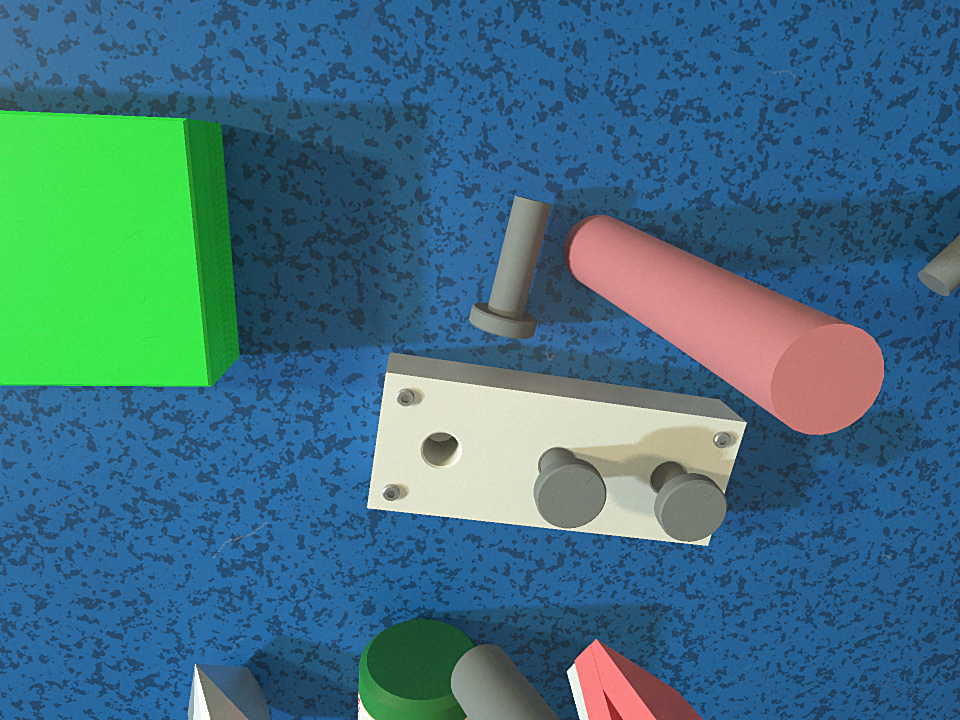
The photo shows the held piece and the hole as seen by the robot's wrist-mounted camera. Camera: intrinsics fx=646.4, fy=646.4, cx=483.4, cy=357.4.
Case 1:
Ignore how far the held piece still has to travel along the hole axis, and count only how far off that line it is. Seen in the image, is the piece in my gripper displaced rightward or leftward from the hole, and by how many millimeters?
Rightward, 4 mm
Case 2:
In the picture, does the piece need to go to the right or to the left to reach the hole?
It needs to go to the left.
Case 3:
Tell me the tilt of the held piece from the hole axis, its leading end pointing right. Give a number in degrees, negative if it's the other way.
-21
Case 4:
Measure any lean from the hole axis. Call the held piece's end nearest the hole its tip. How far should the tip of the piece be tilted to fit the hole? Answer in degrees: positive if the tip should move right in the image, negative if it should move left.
+21°
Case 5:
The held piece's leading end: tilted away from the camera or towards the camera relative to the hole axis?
Away
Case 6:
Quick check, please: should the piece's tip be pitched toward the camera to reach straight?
Yes
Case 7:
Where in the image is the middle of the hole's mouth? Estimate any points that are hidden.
[441, 450]
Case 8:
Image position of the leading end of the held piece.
[480, 674]
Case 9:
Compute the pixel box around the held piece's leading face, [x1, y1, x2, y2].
[450, 644, 508, 704]
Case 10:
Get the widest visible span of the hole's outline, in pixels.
37 px
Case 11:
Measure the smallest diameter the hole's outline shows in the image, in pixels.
33 px
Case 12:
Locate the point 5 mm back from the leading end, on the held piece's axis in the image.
[495, 695]
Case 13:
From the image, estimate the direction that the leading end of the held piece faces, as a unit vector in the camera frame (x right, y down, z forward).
[-0.42, -0.14, 0.90]
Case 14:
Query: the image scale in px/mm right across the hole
4.0
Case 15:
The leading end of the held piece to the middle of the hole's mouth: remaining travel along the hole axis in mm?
74 mm
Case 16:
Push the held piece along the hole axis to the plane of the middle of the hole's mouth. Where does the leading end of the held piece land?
[457, 447]
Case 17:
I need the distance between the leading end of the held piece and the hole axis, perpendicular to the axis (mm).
4 mm
